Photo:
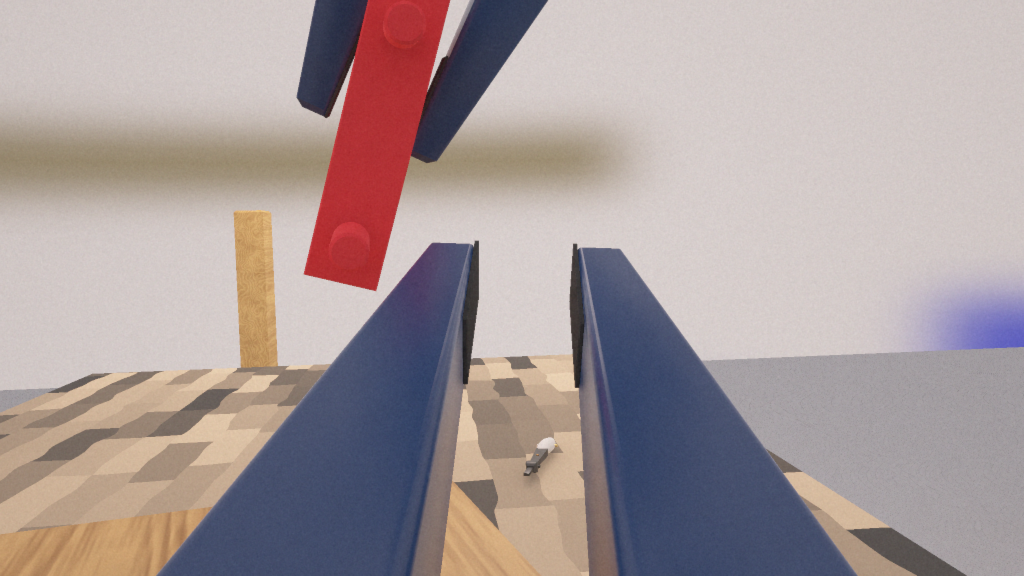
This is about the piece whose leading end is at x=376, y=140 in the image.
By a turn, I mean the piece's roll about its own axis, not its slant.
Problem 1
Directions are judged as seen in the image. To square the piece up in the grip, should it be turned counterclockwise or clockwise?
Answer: Clockwise
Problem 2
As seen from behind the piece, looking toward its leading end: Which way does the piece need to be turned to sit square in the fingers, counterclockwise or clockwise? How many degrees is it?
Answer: 9 degrees counterclockwise
